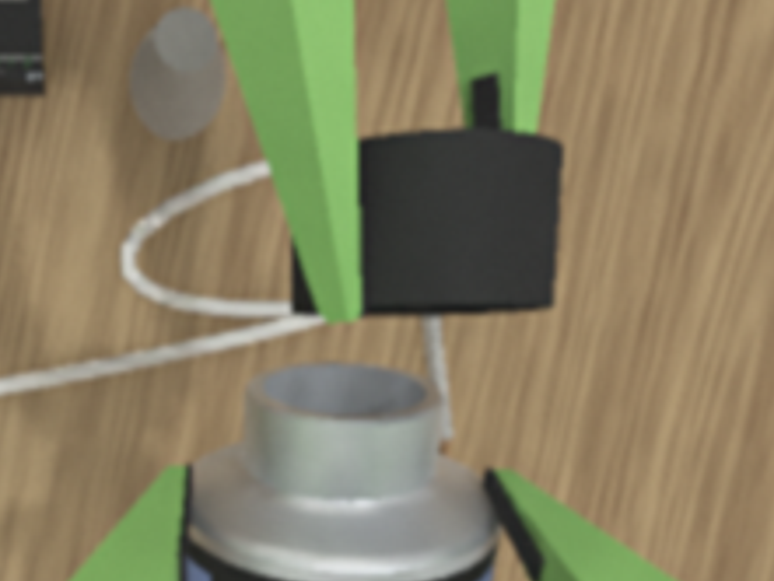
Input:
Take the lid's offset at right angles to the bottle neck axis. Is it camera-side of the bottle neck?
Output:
Yes.
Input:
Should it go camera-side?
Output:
No.
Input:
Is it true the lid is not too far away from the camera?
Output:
Yes
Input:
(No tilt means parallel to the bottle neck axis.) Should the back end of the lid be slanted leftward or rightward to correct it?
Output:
It should be slanted rightward.
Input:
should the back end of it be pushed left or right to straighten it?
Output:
right
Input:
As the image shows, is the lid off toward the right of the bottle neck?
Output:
Yes
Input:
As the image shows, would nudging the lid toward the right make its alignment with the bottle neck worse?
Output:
Yes
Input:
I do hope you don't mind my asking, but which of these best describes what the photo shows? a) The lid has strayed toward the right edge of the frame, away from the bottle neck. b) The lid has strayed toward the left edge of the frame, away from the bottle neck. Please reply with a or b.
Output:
a
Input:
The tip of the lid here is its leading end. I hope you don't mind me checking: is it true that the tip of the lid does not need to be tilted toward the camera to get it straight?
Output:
Yes
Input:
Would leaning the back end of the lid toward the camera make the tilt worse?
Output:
No
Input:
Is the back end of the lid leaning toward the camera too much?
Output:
No
